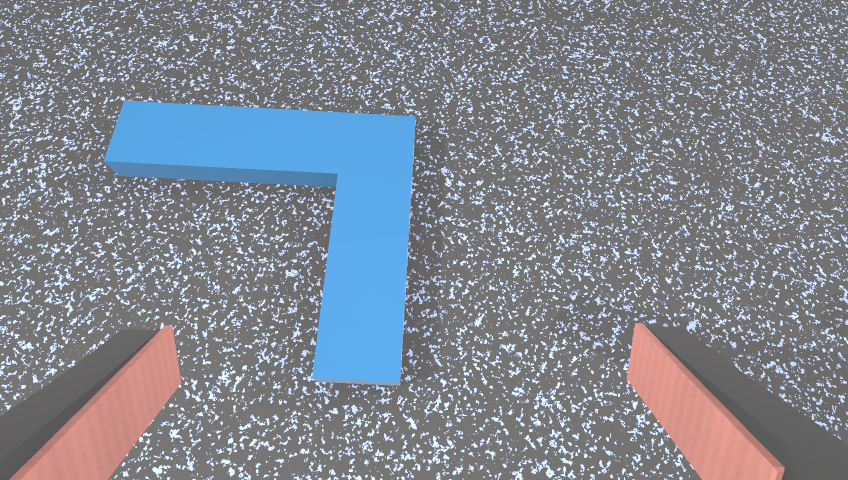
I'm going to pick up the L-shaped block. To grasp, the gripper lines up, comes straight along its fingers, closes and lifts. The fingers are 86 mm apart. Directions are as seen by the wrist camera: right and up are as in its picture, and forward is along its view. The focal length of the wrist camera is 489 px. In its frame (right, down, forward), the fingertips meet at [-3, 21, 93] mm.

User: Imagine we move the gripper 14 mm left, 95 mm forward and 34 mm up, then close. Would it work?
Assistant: Yes.
